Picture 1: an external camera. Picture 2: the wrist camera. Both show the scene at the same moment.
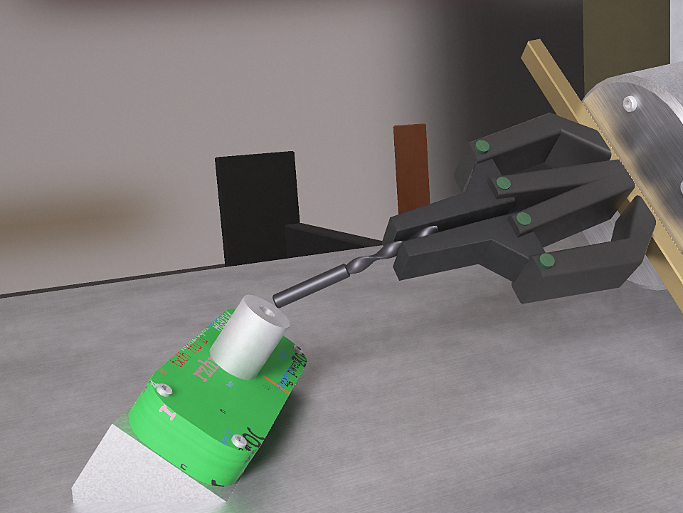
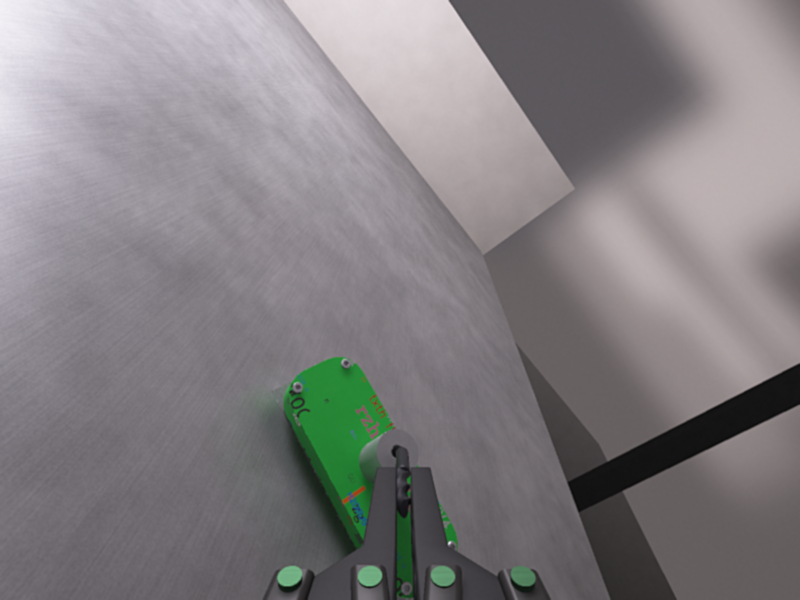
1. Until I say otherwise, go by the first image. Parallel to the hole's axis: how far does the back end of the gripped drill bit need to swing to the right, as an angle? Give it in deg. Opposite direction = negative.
-32
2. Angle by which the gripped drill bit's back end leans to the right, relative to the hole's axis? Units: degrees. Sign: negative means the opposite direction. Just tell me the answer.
32
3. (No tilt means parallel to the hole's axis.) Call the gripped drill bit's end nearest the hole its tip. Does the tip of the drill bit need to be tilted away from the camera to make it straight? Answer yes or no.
yes
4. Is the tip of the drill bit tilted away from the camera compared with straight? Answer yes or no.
no
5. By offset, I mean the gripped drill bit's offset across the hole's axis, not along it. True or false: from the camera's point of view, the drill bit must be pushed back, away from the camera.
False
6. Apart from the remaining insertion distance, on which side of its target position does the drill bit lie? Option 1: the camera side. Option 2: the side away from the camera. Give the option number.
2
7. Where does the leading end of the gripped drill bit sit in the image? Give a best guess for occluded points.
(274, 302)
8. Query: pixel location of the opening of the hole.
(267, 311)
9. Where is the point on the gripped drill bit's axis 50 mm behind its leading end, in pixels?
(425, 235)
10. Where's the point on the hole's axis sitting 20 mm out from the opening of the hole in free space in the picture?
(302, 257)
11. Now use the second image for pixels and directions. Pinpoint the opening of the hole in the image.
(398, 451)
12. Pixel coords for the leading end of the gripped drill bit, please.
(402, 453)
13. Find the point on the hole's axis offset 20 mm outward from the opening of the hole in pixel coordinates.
(421, 440)
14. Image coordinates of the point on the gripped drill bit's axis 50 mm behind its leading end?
(404, 502)
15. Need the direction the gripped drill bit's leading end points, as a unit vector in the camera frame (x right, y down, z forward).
[0.00, 0.09, 1.00]
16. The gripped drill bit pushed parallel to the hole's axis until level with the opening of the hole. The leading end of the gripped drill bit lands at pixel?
(398, 454)
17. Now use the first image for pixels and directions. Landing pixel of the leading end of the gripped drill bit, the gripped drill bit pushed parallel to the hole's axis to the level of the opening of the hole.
(268, 311)
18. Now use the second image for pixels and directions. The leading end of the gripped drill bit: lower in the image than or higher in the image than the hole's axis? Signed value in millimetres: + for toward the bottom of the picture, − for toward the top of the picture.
1.0
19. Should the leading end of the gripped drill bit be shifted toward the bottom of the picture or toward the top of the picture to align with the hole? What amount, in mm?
Up, 1.0 mm
